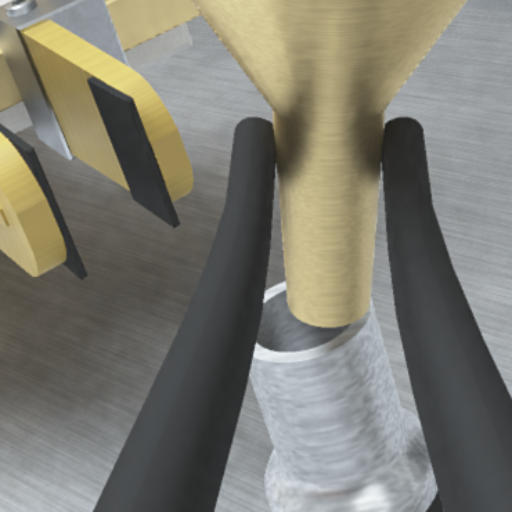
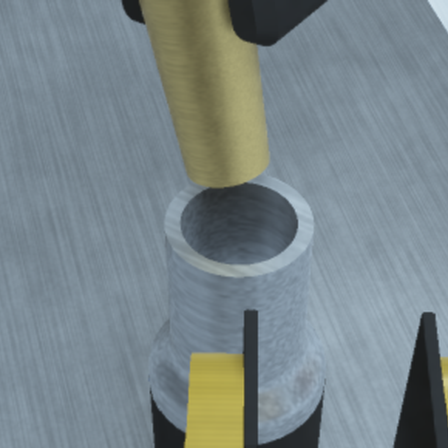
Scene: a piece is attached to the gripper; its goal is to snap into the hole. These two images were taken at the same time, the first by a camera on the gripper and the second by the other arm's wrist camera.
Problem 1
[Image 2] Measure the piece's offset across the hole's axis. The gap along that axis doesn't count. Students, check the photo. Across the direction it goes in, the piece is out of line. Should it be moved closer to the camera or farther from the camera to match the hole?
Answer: Closer
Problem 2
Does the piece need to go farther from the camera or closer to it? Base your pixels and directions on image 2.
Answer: Closer to the camera, by 5.8 mm.
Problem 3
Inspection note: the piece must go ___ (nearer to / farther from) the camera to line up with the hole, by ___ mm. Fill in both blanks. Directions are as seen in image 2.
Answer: Nearer to, 5.8 mm
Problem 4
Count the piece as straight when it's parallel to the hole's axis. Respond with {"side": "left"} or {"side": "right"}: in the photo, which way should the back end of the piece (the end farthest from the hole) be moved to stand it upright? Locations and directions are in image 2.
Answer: {"side": "right"}
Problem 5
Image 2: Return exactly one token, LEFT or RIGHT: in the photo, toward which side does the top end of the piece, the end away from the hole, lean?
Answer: LEFT
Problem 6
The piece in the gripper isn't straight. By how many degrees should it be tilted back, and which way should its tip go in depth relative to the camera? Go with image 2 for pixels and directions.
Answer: 9.8°, tip away from the camera
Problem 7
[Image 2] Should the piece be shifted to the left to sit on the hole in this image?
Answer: No
